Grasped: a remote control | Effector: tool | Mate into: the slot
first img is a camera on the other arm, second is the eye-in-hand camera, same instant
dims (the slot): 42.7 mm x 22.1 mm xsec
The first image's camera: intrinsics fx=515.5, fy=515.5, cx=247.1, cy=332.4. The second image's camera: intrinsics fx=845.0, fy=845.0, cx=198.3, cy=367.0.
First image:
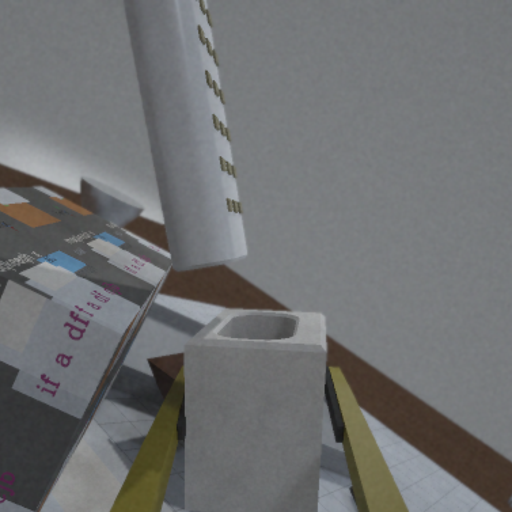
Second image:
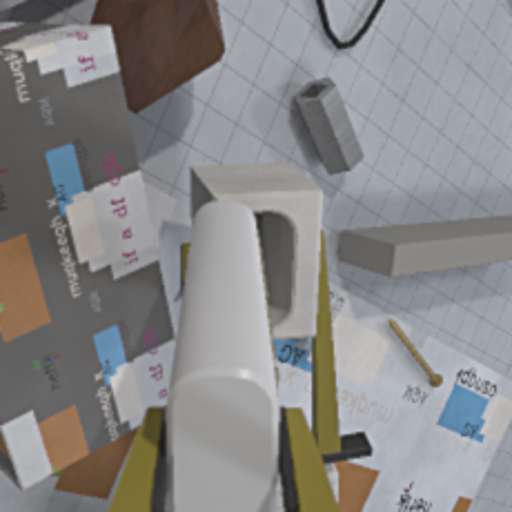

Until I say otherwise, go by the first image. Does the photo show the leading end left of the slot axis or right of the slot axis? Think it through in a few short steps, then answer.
Leading end at (213, 264), slot at (259, 323)
Gap along the axis ≈ 17.4 mm
Pushed straight in, it lands at (213, 315)
Its miss has a component of 46.6 px left
Scale that way ≈ 3.07 px/mm
Offset = 46.6 / 3.07 = 15.2 mm
So: left
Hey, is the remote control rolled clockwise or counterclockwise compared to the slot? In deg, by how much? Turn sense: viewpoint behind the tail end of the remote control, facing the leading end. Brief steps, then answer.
Across its leading end, its midline runs from (188, 268) to (239, 259)
Matched to the slot, that would run from (188, 268) to (239, 259)
So it's rolled about 0°
So: 0°
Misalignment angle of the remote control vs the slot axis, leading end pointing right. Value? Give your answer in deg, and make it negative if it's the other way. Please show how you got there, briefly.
Leading end at (213, 264)
50 mm back along its center line: (185, 105)
If it were straight, that would be at (215, 101)
The difference has a component of 29.8 px left
At about 3.21 px/mm, that's 29.8 / 3.21 = 9.3 mm
Its tail end leans asin(9.3 / 50) = 11° that way, so its leading end points right
So: 11
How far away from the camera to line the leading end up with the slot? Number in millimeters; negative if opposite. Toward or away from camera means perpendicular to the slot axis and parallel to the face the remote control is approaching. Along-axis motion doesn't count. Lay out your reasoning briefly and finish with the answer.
The first image: leading end at (213, 264), slot at (259, 323)
The second image: leading end at (224, 262), slot at (262, 273)
Let g be the gap along the axis, d the offset away from the first image's camera, and s the offset to the right in the first image
s ≈ -15.2 mm
In the first image it looks 19.3 mm out along the axis: 0.98 g + 0.19 d + 0.01 s = 19.3
In the second image it looks -10.1 mm out along the axis: 0.38 g - 0.83 d + 0.42 s = -10.1
Solving: g = 17.4 mm, d = 12.5 mm
So: -12.5
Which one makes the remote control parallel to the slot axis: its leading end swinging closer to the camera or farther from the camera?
farther
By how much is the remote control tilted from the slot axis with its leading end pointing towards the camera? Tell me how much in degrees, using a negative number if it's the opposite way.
2
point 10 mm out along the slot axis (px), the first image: (260, 292)
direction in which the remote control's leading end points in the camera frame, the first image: [0.16, 0.97, 0.17]
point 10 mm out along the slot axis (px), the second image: (269, 282)
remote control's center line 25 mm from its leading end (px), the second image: (224, 287)
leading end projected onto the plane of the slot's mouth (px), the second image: (214, 247)
